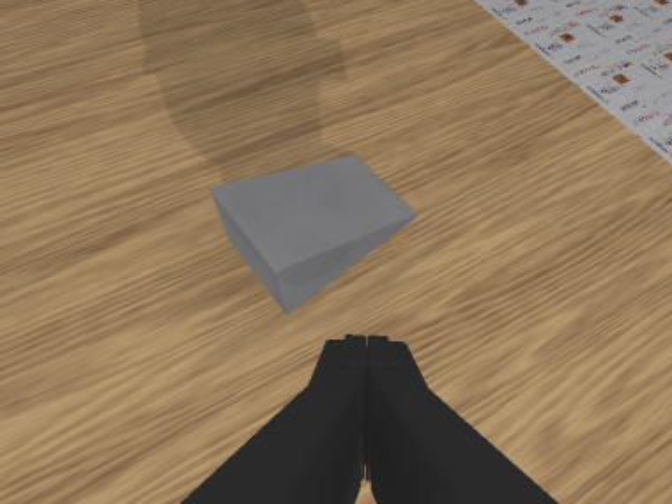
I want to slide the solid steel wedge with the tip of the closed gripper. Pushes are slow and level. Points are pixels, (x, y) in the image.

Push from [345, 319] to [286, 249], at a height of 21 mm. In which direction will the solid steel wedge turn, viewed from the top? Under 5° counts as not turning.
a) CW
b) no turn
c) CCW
a
